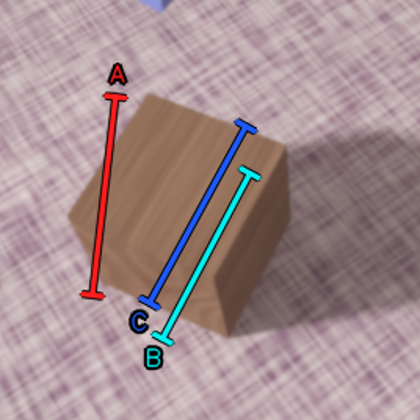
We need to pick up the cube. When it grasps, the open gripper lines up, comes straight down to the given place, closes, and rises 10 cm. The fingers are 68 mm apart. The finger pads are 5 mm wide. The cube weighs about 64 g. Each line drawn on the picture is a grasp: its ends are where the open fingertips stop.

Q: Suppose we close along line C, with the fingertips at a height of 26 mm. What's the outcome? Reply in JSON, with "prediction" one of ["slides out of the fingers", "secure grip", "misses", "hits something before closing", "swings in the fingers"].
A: {"prediction": "secure grip"}
